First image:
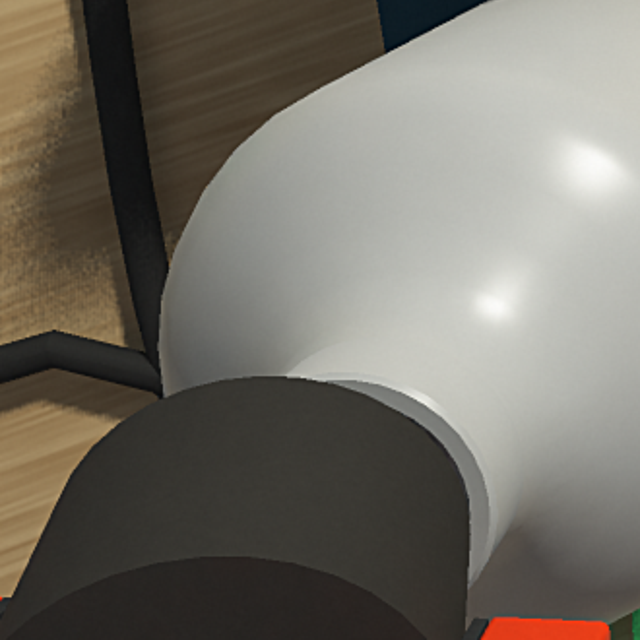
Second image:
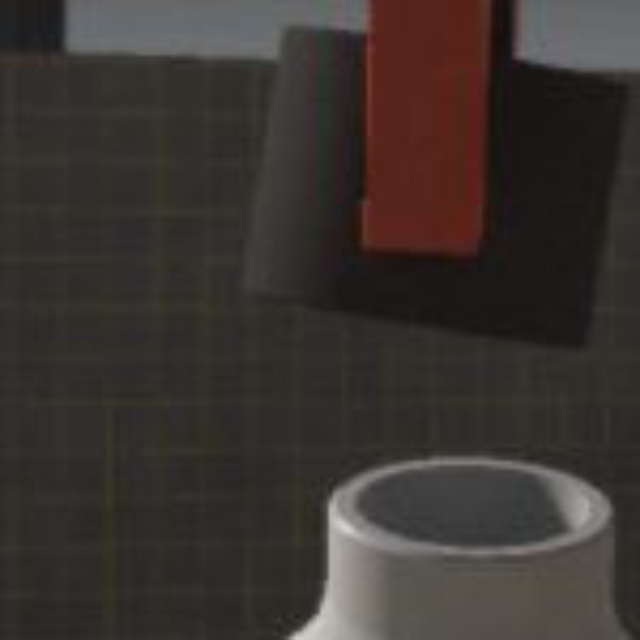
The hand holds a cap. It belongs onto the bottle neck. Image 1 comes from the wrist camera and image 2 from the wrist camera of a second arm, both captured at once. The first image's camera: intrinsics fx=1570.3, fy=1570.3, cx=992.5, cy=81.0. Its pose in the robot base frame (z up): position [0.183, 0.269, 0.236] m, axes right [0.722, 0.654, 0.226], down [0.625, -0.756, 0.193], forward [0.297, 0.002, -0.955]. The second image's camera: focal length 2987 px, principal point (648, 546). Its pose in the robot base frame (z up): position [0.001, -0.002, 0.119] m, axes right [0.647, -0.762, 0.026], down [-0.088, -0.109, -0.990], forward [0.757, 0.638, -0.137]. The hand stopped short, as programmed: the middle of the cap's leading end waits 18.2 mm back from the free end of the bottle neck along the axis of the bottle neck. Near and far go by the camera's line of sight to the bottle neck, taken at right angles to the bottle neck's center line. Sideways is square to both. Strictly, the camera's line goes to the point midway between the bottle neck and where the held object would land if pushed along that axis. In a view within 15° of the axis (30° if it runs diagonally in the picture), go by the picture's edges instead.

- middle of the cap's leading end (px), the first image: (267, 544)
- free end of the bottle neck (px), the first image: (353, 507)
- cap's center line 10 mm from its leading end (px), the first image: (248, 619)
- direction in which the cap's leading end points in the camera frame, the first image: [-0.27, -0.33, 0.91]
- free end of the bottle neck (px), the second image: (472, 505)
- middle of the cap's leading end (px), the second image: (415, 321)
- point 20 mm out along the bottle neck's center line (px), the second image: (479, 307)
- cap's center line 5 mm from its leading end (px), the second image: (423, 269)
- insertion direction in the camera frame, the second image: [-0.05, 0.93, 0.36]
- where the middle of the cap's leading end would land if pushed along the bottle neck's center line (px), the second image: (410, 500)
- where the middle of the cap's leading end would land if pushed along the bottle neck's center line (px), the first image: (353, 450)
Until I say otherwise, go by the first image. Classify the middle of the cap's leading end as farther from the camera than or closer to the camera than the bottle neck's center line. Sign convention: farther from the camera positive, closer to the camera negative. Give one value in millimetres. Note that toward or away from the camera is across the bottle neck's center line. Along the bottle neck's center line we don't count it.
-4.9
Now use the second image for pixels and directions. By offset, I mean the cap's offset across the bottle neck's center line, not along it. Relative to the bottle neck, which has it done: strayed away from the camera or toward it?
away
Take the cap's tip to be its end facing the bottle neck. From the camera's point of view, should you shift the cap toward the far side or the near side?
The near side
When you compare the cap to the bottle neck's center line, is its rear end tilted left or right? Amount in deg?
right, 8°
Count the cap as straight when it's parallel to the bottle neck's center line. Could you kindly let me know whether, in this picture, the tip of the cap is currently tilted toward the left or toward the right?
The tip is tilted toward the left.
